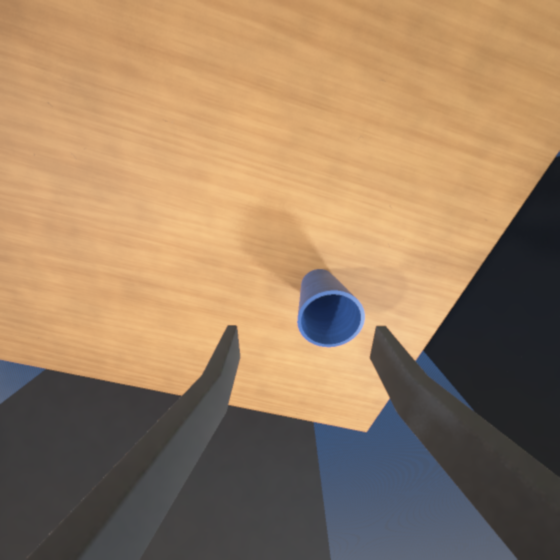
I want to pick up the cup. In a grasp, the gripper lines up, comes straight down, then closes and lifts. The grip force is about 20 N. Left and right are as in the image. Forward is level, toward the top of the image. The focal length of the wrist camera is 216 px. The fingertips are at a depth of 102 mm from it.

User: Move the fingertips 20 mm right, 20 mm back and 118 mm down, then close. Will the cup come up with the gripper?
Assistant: No.

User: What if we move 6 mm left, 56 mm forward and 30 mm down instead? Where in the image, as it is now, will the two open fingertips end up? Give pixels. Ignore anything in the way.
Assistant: (231, 213) and (356, 212)

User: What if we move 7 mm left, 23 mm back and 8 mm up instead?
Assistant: (224, 392) and (355, 393)

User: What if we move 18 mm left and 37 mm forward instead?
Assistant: (188, 270) and (343, 269)

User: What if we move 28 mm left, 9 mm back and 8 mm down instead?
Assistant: (189, 346) and (309, 346)

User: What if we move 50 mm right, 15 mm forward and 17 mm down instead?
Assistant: (339, 297) and (463, 297)

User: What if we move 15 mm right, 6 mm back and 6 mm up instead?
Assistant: (270, 362) and (408, 362)

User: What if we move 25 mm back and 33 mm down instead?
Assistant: (251, 338) and (346, 339)

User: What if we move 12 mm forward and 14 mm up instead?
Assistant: (230, 342) and (391, 343)
